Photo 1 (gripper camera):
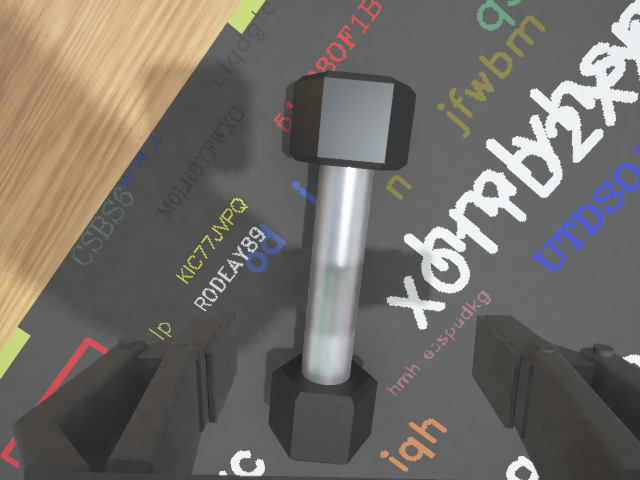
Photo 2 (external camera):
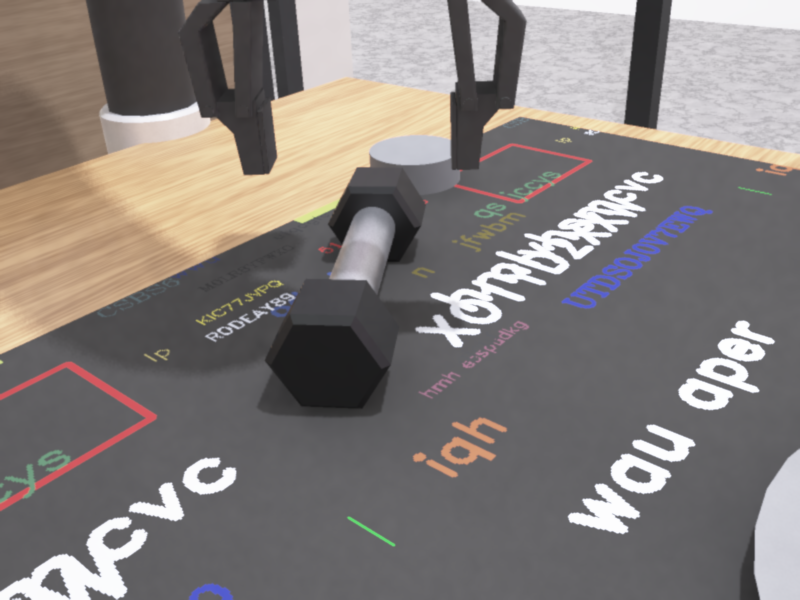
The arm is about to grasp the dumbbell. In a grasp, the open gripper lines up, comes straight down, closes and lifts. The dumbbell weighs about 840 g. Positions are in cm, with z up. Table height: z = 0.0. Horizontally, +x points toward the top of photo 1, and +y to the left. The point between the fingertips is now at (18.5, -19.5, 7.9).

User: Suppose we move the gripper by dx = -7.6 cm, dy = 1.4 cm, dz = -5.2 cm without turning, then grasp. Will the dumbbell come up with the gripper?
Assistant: No

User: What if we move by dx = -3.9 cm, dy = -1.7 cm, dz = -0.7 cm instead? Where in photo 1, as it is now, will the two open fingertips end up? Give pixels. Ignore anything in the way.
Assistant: (289, 429) and (504, 433)

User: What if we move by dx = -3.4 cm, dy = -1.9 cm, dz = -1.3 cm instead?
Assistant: (297, 409) and (506, 413)
